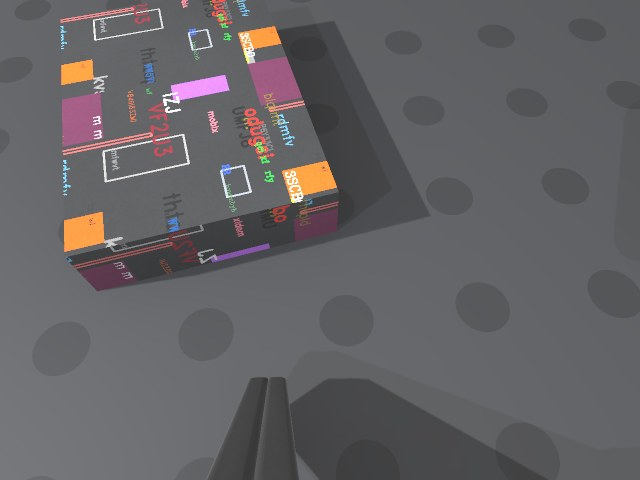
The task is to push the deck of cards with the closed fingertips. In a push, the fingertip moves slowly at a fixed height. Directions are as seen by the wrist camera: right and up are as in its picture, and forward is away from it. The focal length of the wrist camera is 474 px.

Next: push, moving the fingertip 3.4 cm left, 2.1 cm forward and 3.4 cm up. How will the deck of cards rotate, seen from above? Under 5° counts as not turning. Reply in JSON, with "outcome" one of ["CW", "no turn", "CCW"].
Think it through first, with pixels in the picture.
The push goes from (269, 396) to (139, 228).
In the picture, it goes mostly up.
The center of mass is at (188, 117). Projected to the push's height, it's at (190, 122).
The push's line passes left of the center of mass.
Pushing up, left of the center of mass, turns it clockwise.
Answer: {"outcome": "CW"}

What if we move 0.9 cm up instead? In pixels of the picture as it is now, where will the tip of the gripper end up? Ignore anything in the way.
(269, 349)

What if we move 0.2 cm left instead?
(260, 396)
